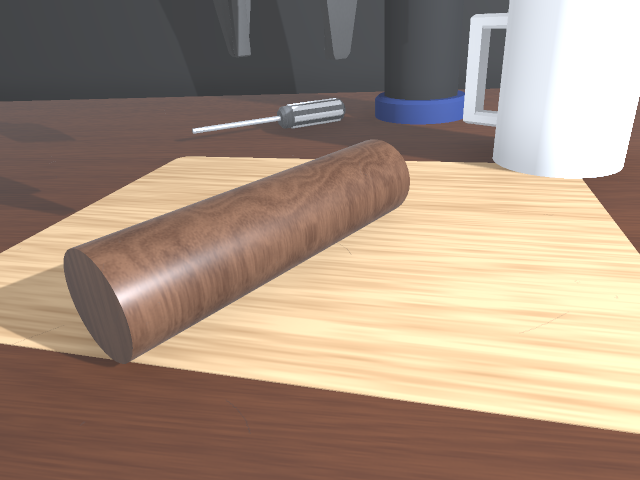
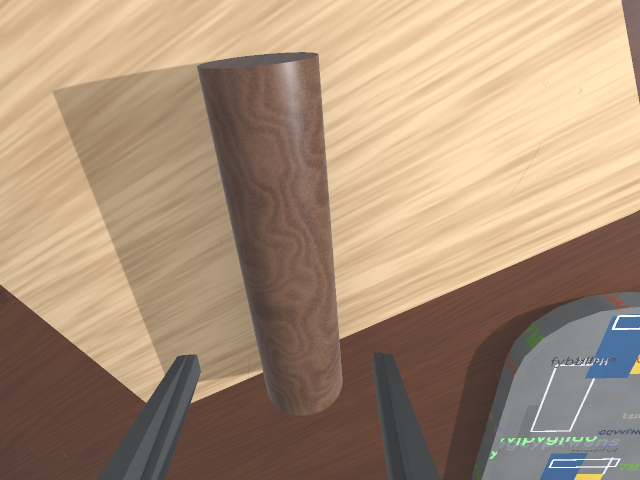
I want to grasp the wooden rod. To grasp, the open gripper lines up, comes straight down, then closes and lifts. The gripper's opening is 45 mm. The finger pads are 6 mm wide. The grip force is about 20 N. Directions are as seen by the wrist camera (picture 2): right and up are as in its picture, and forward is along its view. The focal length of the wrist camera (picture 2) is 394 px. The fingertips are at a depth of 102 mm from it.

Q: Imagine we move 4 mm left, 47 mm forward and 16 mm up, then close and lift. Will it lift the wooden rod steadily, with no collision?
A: No.
